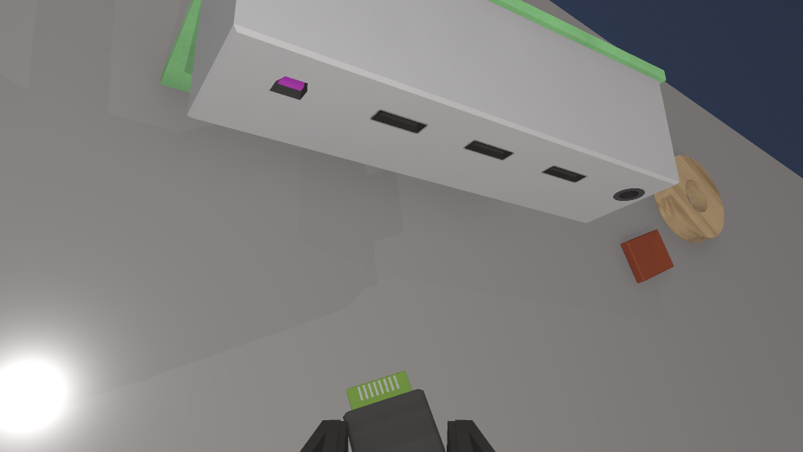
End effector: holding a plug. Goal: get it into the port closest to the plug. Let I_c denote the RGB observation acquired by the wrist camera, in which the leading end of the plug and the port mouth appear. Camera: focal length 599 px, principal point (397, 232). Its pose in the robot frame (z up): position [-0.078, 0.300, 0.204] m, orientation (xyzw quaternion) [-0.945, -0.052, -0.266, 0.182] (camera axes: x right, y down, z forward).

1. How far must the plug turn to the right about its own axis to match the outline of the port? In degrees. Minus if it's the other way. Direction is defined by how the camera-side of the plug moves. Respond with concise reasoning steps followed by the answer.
Across its tip, its midline runs from (346, 392) to (405, 374)
Matched to the port, that would run from (349, 385) to (401, 381)
So it's rolled about 31° to the left
=> 31

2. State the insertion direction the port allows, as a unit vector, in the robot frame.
[-0.02, 1.00, 0.00]

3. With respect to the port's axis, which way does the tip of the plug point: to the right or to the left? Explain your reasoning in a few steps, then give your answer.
Tip at (376, 383)
10 mm back along its center line: (388, 421)
If it were straight, that would be at (376, 426)
The difference has a component of 12.4 px to the right
At about 4.26 px/mm, that's 12.4 / 4.26 = 2.9 mm
Its tail end leans asin(2.9 / 10) = 17° that way, so its tip points to the left
=> left

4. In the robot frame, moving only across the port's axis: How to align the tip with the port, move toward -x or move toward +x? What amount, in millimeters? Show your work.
Move to the right ≈ 6.6 mm, along [0.86, 0.01, 0.51]
Move away from the viewer ≈ -3.2 mm, along [0.51, 0.01, -0.86]
x: 6.6 × 0.86 + -3.2 × 0.51 = 4.0 mm
=> +x, 4.0 mm

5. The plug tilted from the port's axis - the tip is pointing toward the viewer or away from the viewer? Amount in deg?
away, 16°

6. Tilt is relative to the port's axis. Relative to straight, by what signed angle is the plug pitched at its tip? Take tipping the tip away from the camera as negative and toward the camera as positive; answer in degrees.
-16°

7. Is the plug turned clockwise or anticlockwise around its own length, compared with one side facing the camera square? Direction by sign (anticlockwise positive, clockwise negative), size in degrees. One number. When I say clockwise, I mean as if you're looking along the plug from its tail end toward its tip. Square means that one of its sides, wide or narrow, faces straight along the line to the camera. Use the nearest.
-4

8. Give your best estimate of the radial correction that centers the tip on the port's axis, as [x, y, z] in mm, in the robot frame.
[4.0, 0.1, 6.1]

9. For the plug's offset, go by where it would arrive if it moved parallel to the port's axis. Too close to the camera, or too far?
Too far.

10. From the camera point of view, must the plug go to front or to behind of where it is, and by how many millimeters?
To front, 3.2 mm

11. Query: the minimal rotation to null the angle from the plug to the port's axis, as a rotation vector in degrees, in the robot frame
[22, 0, -7]

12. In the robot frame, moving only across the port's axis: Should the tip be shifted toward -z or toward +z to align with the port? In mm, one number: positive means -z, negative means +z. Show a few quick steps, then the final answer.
Move to the right ≈ 6.6 mm, along [0.86, 0.01, 0.51]
Move away from the viewer ≈ -3.2 mm, along [0.51, 0.01, -0.86]
z: 6.6 × 0.51 + -3.2 × -0.86 = 6.1 mm
=> -6.1
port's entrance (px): (399, 122)
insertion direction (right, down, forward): [-0.01, -0.93, 0.36]
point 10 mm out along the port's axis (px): (399, 153)
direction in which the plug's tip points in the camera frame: [-0.31, -0.75, 0.58]
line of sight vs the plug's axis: 67°

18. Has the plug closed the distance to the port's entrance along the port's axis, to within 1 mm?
no
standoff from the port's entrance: 71.3 mm
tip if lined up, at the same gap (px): (403, 381)
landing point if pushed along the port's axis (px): (376, 128)
